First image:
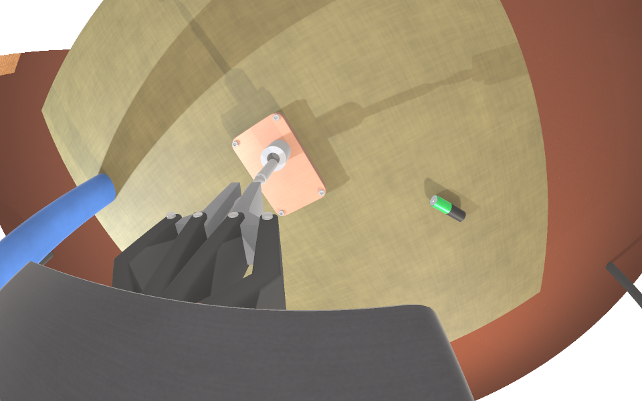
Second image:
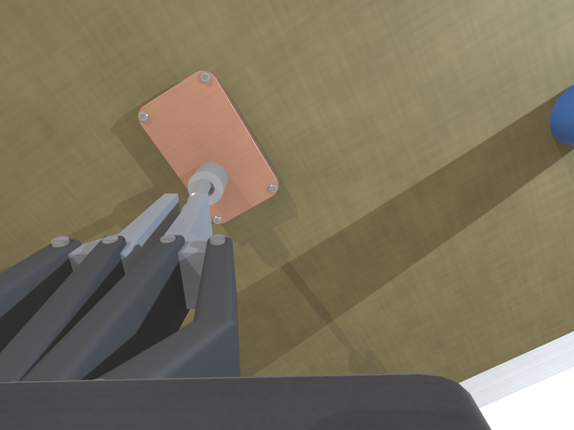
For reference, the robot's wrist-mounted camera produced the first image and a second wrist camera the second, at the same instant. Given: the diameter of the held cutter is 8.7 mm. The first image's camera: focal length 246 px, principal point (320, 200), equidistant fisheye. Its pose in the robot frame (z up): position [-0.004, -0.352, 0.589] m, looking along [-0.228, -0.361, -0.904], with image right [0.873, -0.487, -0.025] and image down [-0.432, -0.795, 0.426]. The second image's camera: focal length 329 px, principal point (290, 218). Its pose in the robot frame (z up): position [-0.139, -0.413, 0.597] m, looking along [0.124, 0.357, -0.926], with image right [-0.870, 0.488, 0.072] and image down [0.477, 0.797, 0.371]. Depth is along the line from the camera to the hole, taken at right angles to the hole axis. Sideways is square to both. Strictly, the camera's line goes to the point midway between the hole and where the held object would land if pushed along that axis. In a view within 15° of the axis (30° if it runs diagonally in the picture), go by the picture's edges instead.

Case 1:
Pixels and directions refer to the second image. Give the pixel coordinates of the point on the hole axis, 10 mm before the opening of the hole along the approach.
(202, 193)
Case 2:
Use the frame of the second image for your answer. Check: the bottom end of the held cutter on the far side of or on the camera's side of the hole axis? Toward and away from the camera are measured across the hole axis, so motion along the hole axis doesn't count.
camera's side
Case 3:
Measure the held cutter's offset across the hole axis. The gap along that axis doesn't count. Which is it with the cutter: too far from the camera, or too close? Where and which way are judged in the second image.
Too close to the camera, 2.7 mm.
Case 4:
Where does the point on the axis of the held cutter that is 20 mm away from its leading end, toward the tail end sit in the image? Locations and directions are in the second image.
(200, 192)
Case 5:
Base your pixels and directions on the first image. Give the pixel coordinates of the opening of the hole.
(273, 158)
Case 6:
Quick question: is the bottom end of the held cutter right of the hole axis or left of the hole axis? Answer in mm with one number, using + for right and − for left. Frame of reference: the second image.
-2.0
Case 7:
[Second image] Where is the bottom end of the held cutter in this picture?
(204, 184)
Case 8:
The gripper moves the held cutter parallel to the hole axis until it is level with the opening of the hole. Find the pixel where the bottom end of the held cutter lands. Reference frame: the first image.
(273, 162)
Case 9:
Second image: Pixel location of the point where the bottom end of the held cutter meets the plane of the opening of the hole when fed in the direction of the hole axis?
(204, 183)
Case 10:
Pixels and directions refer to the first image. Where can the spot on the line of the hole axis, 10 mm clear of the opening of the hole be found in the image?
(270, 162)
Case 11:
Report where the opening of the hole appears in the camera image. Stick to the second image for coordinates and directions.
(205, 188)
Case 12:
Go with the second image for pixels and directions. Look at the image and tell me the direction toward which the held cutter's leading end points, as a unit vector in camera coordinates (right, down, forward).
[-0.13, -0.34, 0.93]
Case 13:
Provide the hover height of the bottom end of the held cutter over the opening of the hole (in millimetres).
2.4 mm
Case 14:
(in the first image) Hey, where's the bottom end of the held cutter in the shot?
(273, 163)
